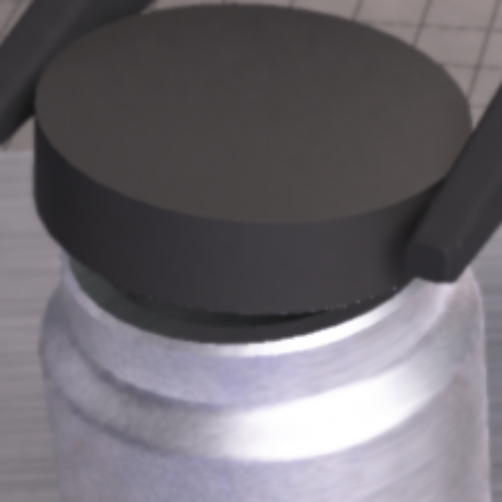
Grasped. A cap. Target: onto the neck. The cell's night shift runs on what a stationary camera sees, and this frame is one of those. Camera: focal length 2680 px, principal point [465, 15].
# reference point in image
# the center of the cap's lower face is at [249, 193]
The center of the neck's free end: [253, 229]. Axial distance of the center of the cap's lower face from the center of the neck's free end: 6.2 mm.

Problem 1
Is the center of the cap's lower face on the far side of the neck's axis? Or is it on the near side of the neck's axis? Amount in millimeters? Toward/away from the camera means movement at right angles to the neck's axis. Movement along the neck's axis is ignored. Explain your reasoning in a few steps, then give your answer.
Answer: Bottom at [249, 193], neck at [253, 229]
Gap along the axis ≈ 6.2 mm
Pushed straight on, it lands at [252, 230]
Its miss has a component of 0.7 px to the near side
Scale that way ≈ 4.16 px/mm
Offset = 0.7 / 4.16 = 0.2 mm
Final answer: 0.2 mm to the near side
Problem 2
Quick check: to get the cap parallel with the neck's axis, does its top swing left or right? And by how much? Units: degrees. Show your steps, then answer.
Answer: Bottom at [249, 193]
10 mm back along its center line: [253, 131]
If it were straight, that would be at [243, 133]
The difference has a component of 10.0 px right
At about 7.39 px/mm, that's 10.0 / 7.39 = 1.4 mm
Its top leans asin(1.4 / 10) = 8° that way, so its bottom points left
Final answer: 8 degrees left
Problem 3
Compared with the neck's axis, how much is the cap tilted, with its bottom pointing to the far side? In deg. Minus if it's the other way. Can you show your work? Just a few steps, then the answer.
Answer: Bottom at [249, 193]
10 mm back along its center line: [253, 131]
If it were straight, that would be at [243, 133]
The difference has a component of 1.6 px to the far side
At about 4.03 px/mm, that's 1.6 / 4.03 = 0.4 mm
Its top leans asin(0.4 / 10) = 2° that way, so its bottom points to the near side
Final answer: -2
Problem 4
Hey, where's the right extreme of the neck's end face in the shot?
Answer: [437, 212]
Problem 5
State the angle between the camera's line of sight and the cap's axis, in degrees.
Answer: 58
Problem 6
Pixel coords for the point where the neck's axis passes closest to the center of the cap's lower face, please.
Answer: [250, 192]
